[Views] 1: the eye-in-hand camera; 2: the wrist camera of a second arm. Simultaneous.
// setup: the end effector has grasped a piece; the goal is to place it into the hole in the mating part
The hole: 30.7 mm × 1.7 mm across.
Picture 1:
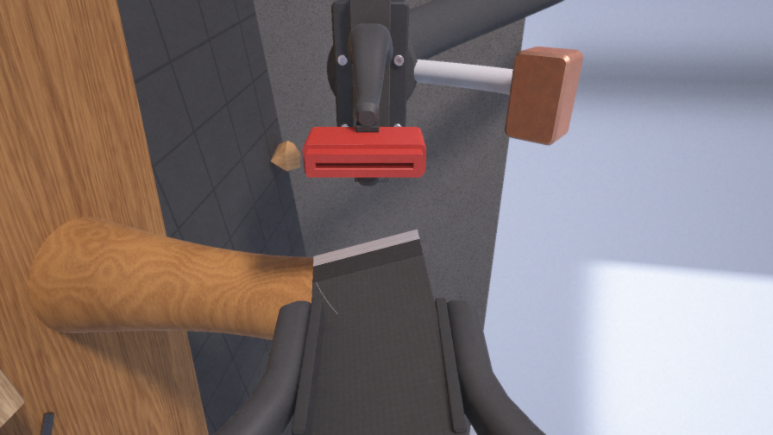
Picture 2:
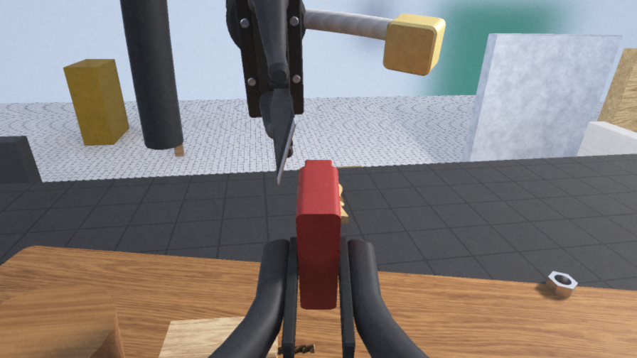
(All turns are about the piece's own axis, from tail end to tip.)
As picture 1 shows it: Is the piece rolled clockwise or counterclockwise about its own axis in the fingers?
counterclockwise

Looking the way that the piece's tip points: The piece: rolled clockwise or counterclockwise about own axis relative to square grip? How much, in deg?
15° counterclockwise

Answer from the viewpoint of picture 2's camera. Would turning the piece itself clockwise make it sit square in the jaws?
no
